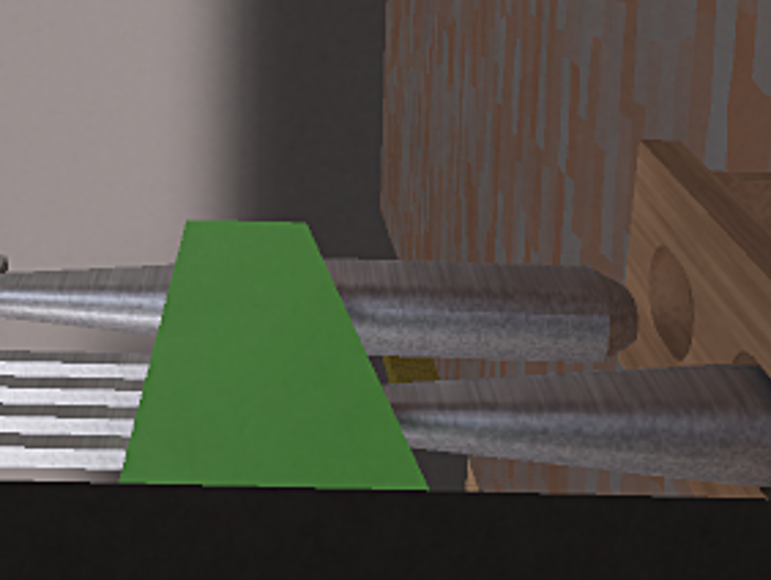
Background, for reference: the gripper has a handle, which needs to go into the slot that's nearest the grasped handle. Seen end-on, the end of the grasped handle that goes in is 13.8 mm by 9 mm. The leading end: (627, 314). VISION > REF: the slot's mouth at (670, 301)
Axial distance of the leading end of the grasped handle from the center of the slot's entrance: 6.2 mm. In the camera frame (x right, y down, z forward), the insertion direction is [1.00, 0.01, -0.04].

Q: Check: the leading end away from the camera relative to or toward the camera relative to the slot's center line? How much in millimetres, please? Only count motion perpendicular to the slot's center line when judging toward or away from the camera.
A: Toward, 3.9 mm

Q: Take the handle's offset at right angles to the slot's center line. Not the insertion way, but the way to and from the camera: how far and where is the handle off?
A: 3.9 mm too close to the camera

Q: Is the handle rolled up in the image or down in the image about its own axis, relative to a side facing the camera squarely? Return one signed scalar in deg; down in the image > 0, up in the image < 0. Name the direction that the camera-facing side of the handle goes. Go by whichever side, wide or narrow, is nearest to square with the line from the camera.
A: 26

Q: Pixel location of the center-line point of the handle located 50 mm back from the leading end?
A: (201, 301)

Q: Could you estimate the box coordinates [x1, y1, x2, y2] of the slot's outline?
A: [649, 245, 693, 360]

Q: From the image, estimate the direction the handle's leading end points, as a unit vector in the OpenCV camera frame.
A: [1.00, 0.02, -0.04]

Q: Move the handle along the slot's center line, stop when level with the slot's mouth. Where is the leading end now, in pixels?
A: (681, 315)
